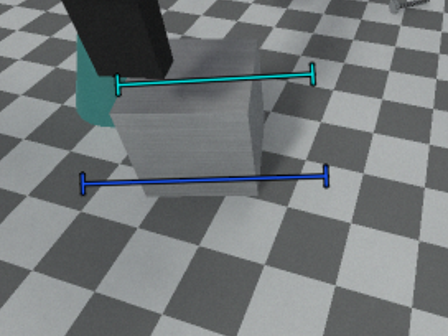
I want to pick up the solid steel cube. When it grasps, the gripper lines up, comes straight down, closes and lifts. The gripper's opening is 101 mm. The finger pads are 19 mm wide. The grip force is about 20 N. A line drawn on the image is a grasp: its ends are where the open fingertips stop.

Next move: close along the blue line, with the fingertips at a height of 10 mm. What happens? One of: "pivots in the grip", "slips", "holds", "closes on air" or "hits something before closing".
holds
